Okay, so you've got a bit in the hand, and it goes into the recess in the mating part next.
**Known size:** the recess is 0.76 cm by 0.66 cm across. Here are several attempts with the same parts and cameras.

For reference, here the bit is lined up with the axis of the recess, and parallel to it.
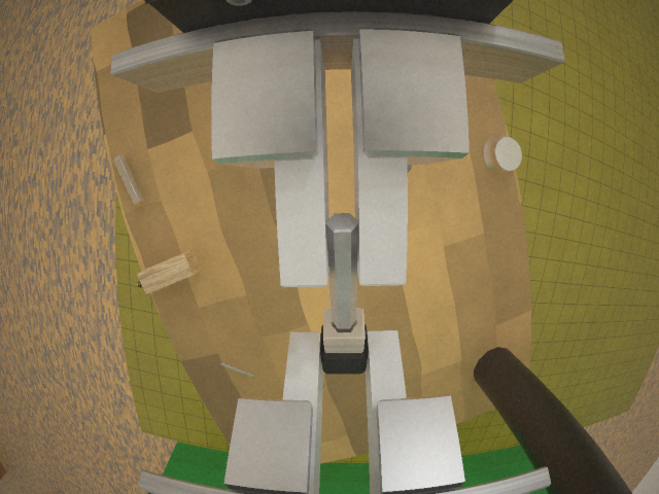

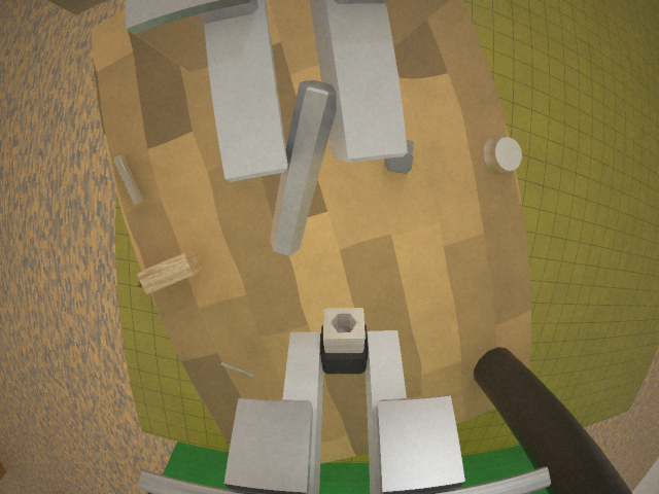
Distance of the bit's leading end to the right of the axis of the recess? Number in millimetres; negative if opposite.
-13
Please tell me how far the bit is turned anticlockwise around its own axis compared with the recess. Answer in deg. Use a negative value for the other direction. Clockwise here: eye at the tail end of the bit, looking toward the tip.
-7
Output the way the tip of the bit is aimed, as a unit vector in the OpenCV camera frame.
[-0.24, 0.70, 0.67]
